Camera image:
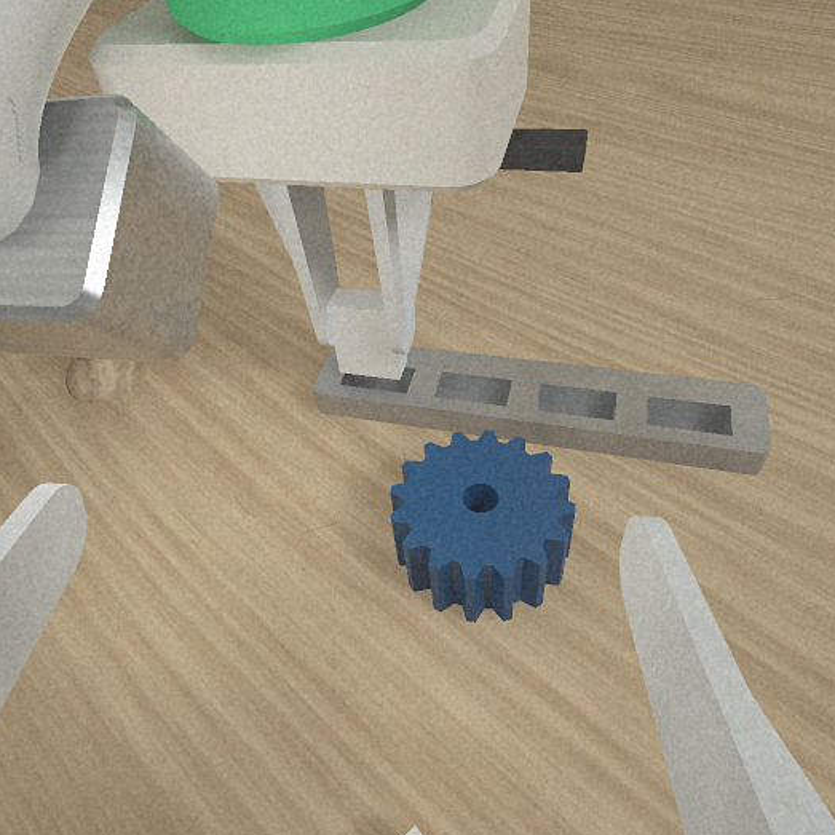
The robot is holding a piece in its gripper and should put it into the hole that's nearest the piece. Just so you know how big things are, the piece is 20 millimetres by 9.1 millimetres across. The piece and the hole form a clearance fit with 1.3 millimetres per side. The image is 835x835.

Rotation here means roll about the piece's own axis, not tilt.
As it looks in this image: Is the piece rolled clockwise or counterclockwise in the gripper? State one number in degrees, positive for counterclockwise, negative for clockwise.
0
